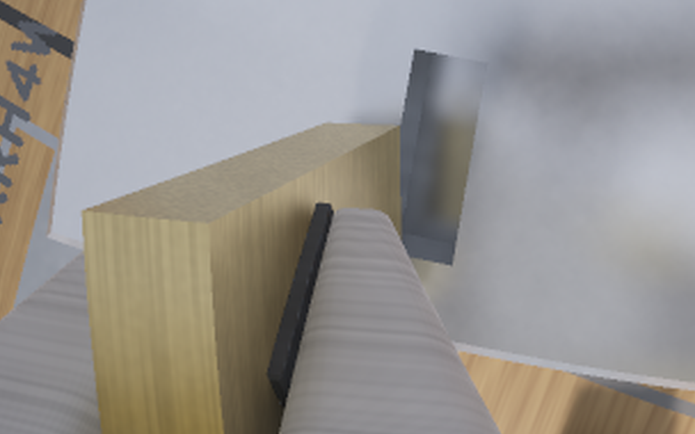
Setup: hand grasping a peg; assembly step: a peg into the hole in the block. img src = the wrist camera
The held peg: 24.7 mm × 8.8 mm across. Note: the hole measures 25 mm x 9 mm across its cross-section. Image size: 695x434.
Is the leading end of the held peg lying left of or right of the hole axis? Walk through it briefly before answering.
Tip at (364, 228), hole at (432, 158)
Gap along the axis ≈ 4.4 mm
Pushed straight in, it lands at (372, 223)
Its miss has a component of 60.3 px left
Scale that way ≈ 8.17 px/mm
Offset = 60.3 / 8.17 = 7.4 mm
Answer: Left
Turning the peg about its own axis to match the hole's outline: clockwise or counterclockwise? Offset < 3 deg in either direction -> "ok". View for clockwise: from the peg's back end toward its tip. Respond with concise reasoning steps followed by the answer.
Across its tip, its midline runs from (362, 123) to (368, 329)
Matched to the hole, that would run from (380, 126) to (350, 326)
So it's rolled about 10° counterclockwise
Answer: Clockwise
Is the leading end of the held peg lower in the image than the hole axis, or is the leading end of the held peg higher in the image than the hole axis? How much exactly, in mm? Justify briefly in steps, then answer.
Tip at (364, 228), hole at (432, 158)
Gap along the axis ≈ 4.4 mm
Pushed straight in, it lands at (372, 223)
Its miss has a component of 67.1 px down in the image
Scale that way ≈ 8.21 px/mm
Offset = 67.1 / 8.21 = 8.2 mm
Answer: Lower, 8.2 mm
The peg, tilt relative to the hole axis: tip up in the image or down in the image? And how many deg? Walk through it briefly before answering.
Tip at (364, 228)
50 mm back along its center line: (201, 369)
If it were straight, that would be at (197, 339)
The difference has a component of 30.5 px down in the image
At about 13.6 px/mm, that's 30.5 / 13.6 = 2.2 mm
Its back end leans asin(2.2 / 50) = 3° that way, so its tip points up in the image
Answer: Up, 3 deg
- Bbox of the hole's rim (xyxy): [379, 48, 487, 266]
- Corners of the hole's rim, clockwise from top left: (414, 48), (487, 63), (452, 266), (379, 250)
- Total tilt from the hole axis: 3 deg
